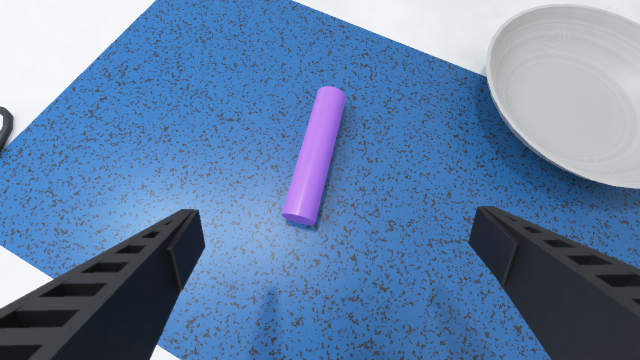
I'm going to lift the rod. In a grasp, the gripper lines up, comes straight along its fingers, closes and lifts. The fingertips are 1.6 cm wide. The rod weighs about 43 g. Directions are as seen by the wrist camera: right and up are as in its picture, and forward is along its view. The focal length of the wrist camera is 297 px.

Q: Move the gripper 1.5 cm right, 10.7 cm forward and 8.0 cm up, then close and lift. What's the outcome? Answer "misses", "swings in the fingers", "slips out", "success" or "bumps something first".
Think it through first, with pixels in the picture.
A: Open fingertips: (280, 94) and (417, 94)
Their height above the table: 3.4 cm
Way in: clear.
Between the pads: nothing. They close 0.6 cm to the side of it.
Answer: misses

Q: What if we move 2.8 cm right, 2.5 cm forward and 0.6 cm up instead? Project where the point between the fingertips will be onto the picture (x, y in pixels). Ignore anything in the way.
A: (396, 205)

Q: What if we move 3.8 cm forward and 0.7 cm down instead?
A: (334, 229)
